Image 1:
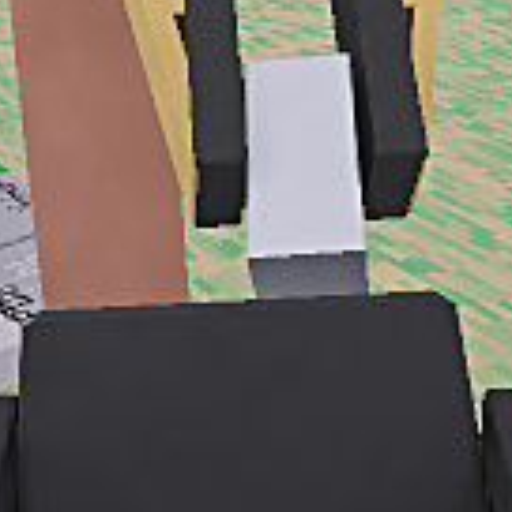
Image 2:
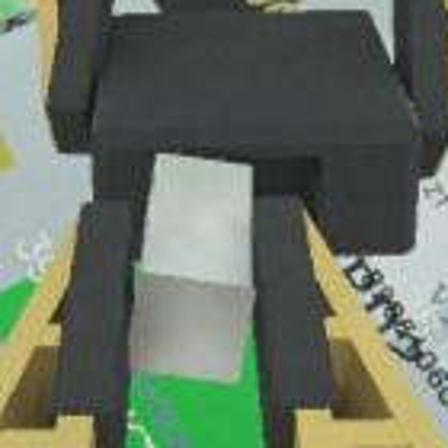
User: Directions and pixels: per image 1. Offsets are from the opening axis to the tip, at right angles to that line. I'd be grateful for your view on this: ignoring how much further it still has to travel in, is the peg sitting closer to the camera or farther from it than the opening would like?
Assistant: closer
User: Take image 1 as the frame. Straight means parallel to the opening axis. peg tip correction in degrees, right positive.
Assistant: 3
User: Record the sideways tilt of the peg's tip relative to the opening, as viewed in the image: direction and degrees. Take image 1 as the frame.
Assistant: Left, 3°
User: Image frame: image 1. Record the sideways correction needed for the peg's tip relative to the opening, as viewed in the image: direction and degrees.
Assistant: Right, 3°
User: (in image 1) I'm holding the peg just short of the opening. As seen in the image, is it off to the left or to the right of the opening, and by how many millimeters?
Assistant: To the right, 10.8 mm
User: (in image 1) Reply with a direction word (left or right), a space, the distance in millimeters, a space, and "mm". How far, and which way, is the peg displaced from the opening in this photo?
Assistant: right 10.8 mm
